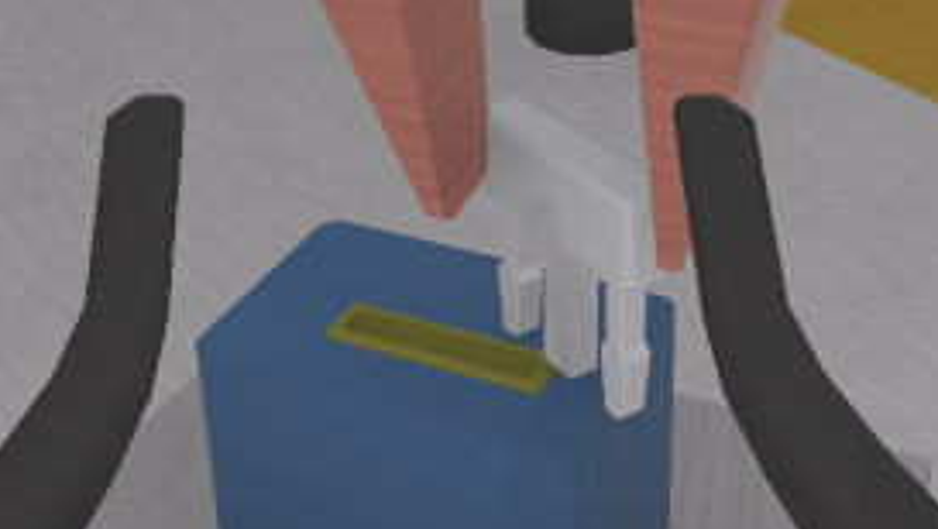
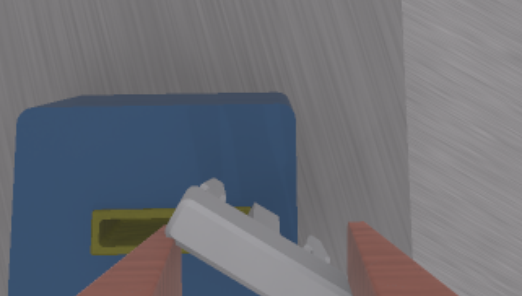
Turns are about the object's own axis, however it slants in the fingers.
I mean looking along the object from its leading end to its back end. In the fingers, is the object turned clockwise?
no
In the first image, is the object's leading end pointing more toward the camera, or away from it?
away
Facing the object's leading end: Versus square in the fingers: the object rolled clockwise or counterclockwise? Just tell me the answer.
counterclockwise
